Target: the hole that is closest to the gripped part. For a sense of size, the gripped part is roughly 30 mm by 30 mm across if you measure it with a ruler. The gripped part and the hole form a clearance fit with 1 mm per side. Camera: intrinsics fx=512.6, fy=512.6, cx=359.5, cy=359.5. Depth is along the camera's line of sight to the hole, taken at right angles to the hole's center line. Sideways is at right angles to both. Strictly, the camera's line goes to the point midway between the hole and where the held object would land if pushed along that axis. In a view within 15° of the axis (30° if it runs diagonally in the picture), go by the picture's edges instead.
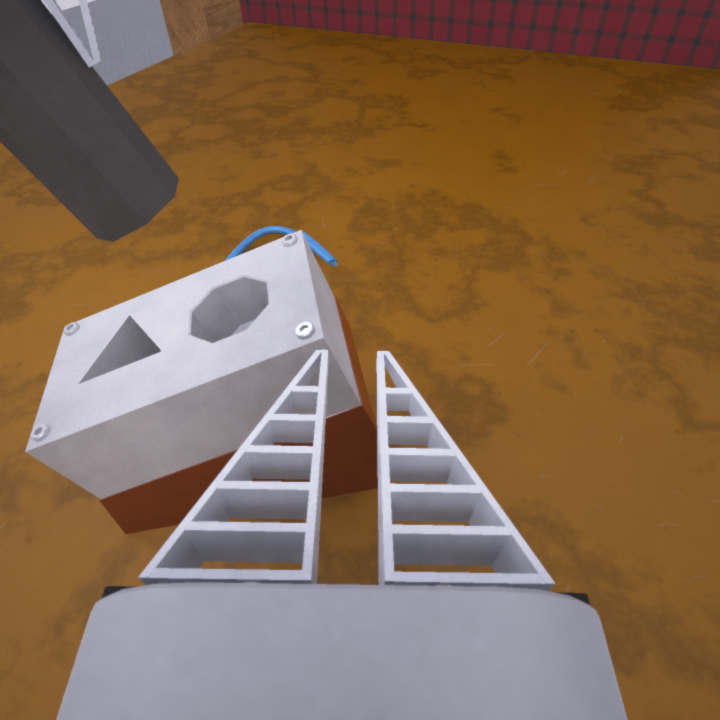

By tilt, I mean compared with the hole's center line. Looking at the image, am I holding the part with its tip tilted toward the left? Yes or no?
No

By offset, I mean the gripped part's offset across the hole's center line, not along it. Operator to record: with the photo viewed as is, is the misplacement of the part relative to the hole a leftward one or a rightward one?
Leftward

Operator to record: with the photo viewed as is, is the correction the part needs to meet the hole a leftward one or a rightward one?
Rightward

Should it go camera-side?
Yes.

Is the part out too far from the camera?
Yes

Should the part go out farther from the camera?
No

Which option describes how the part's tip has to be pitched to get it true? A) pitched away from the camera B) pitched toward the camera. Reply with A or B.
A

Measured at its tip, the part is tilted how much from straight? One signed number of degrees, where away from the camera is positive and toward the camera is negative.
-4°
